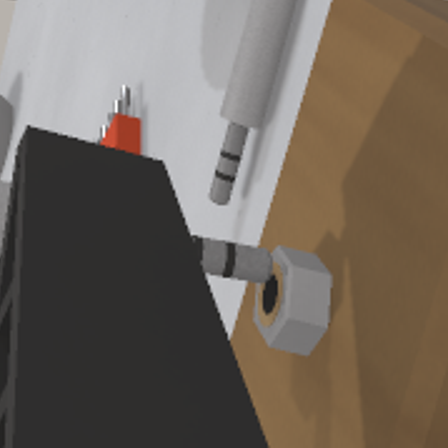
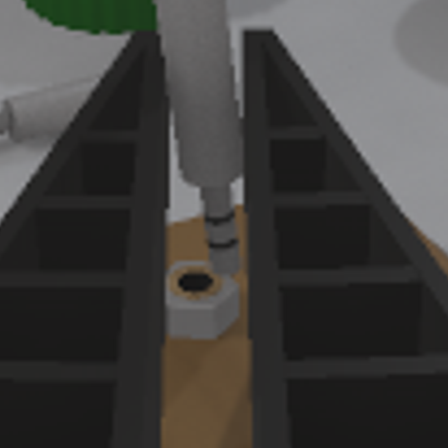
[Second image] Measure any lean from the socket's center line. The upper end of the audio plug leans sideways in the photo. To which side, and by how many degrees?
Left, 5°
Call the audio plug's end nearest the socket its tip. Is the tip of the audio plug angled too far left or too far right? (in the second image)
Too far right
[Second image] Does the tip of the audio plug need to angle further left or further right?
Further left
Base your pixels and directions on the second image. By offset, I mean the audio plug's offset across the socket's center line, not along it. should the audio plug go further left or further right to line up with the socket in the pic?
further left
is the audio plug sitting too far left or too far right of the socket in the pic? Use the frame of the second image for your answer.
too far right
